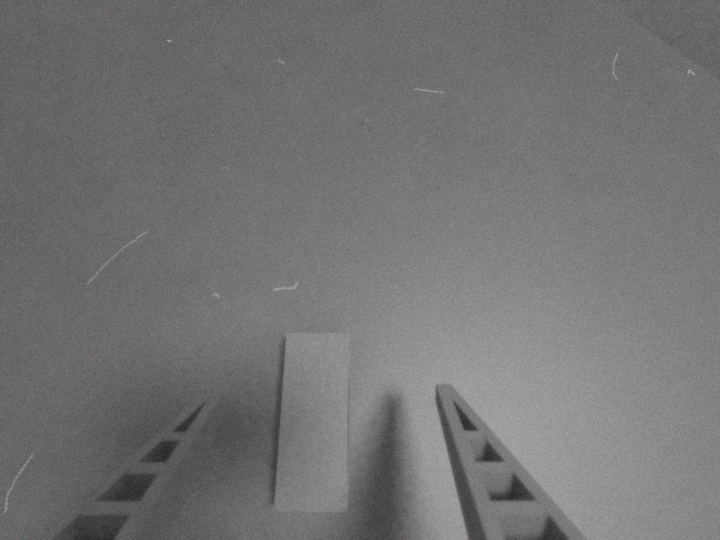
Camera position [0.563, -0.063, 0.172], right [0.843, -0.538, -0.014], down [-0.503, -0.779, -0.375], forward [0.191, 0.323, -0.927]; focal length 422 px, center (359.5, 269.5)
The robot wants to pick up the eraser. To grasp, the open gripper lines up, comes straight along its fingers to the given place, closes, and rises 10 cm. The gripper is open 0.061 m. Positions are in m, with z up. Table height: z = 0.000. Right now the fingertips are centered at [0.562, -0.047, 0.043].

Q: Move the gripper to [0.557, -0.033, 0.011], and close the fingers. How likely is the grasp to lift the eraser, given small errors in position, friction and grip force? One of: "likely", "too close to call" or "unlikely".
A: too close to call

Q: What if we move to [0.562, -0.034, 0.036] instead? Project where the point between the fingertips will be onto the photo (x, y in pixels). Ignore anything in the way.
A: [312, 360]

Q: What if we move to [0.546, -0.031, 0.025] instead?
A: [272, 382]
